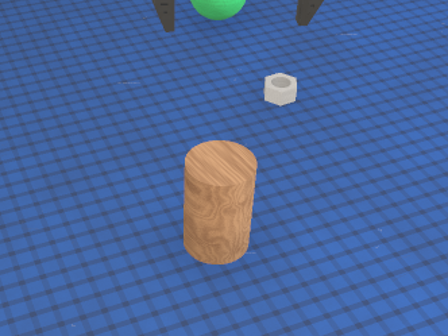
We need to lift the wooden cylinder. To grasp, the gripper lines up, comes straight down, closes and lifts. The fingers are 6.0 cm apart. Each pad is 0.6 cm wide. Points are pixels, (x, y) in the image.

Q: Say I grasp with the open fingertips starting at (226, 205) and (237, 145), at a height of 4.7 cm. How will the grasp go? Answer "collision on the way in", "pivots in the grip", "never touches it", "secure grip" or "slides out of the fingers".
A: collision on the way in
